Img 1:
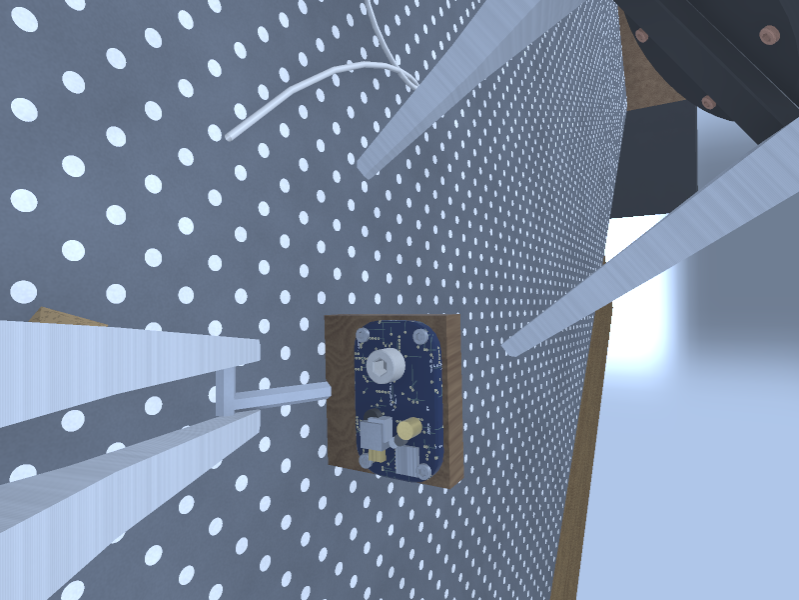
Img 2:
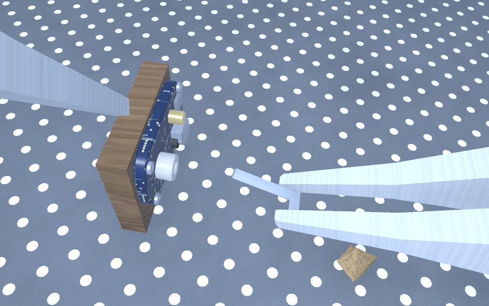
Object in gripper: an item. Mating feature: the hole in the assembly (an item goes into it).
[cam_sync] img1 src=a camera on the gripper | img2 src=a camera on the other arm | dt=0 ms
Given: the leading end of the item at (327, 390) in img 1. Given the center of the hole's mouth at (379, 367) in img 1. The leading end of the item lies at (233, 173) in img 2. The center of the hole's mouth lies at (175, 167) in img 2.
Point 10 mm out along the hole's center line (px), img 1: (363, 371)
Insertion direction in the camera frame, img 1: [0.51, -0.02, 0.86]

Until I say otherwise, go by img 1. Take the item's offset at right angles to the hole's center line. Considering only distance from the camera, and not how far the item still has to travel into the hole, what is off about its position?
It is too far from the camera

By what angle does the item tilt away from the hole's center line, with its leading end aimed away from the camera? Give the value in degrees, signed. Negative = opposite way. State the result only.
-18

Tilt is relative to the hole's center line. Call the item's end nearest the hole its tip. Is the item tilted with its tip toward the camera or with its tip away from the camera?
It's tilted 18° with its tip toward the camera.
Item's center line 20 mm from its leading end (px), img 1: (268, 398)
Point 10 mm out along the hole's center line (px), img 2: (197, 171)
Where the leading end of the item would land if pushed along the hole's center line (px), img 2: (178, 164)
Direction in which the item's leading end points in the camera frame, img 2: [-0.91, -0.36, -0.21]

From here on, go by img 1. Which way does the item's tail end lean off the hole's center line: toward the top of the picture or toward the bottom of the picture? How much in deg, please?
7° up

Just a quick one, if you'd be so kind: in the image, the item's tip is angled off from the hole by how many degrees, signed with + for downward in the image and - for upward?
+7°

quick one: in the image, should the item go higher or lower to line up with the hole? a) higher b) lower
a

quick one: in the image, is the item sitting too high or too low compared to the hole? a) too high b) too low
b
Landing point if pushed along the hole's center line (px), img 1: (374, 377)
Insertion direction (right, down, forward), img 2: [-0.99, -0.16, 0.05]

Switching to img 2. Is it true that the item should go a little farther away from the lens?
No
